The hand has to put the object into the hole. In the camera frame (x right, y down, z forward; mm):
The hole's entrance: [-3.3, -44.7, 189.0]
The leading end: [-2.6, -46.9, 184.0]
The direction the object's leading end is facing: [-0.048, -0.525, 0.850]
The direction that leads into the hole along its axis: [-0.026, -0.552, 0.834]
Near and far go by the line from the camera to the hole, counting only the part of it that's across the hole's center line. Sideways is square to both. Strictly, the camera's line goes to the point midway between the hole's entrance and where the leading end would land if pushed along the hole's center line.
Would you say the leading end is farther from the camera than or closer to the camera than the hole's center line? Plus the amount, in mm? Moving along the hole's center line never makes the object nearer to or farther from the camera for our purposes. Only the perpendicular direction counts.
4.5 mm closer

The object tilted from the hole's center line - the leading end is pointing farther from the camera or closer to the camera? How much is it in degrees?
2° farther

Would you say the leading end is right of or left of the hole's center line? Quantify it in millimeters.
0.7 mm right

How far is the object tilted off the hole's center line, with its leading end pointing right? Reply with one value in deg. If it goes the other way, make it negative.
-1
